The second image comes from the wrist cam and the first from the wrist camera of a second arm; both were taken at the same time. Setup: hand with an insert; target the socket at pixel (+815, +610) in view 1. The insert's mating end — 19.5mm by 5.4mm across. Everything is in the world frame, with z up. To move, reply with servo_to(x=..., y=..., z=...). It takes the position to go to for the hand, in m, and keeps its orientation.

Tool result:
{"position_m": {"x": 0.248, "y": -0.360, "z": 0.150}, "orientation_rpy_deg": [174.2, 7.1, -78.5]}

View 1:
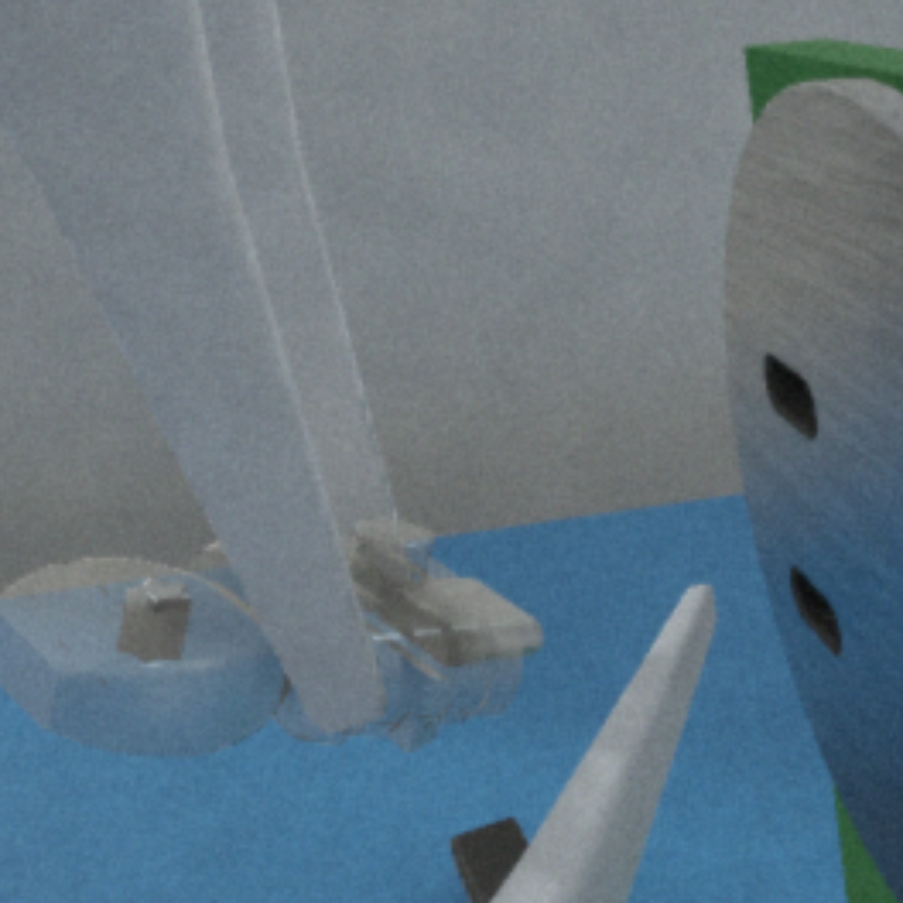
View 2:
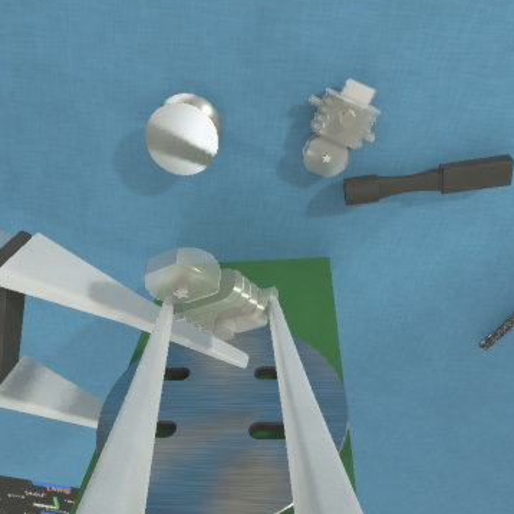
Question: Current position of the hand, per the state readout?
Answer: {"x": 0.248, "y": -0.360, "z": 0.150}
